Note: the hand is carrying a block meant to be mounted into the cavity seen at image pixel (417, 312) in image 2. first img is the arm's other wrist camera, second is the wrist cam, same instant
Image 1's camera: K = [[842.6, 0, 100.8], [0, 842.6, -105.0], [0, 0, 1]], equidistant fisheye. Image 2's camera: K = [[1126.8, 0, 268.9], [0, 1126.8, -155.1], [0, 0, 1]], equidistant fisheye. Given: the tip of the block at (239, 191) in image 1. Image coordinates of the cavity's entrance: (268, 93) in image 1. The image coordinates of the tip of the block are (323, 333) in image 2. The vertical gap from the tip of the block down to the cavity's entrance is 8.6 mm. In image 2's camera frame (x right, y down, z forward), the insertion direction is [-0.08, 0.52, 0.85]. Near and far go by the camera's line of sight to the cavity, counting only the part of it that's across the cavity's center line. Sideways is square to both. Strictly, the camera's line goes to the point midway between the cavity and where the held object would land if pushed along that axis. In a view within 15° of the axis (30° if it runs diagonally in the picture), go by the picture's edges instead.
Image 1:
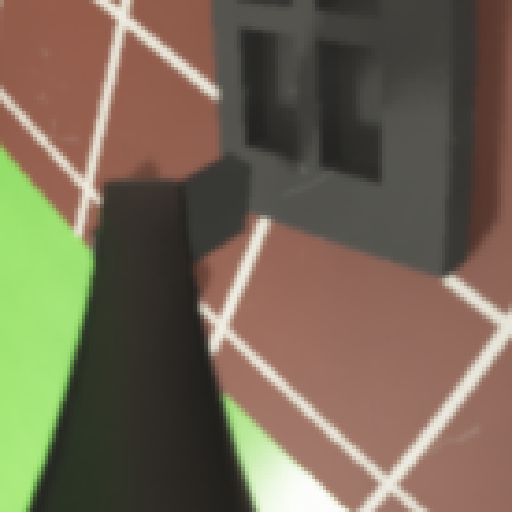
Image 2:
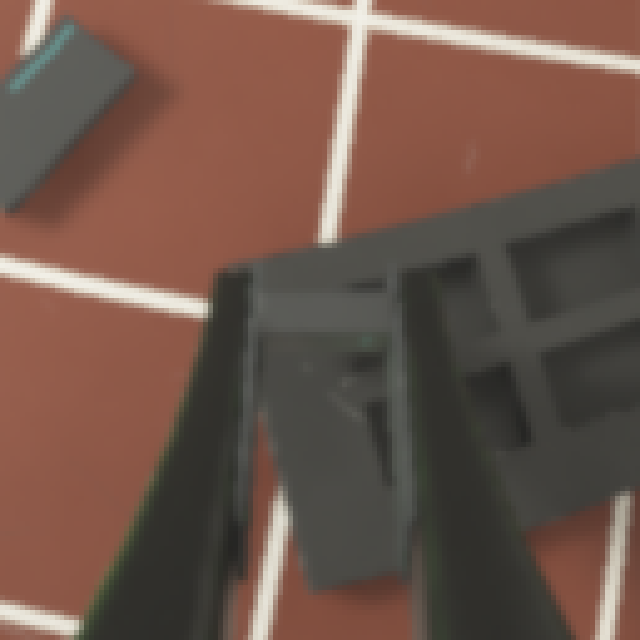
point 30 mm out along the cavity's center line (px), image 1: (136, 143)
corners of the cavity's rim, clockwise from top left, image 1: (238, 26), (294, 35), (298, 161), (244, 146)
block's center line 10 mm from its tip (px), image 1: (198, 216)
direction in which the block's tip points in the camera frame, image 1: [0.78, -0.23, 0.58]
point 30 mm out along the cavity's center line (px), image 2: (467, 280)
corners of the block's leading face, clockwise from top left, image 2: (269, 315), (378, 315), (378, 352), (268, 352)
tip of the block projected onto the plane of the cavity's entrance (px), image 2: (316, 340)
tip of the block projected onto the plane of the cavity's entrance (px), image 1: (272, 175)
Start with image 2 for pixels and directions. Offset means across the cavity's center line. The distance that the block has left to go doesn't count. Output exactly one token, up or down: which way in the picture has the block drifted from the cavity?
down
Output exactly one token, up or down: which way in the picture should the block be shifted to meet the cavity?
up
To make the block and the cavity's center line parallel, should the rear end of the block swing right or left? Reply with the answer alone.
right
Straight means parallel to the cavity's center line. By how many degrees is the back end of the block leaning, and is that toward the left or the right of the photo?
7°, toward the left.
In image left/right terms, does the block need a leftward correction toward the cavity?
No
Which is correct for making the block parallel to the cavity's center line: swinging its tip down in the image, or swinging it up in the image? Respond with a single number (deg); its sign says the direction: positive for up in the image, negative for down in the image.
-2
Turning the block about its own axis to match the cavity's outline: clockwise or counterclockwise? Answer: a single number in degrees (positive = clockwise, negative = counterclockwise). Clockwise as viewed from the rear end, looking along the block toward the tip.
-15
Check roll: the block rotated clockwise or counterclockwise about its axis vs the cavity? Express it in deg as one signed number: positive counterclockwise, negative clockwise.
-15
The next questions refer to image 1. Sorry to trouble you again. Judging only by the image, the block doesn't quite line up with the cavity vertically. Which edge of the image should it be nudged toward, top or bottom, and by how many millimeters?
Top, 14 mm
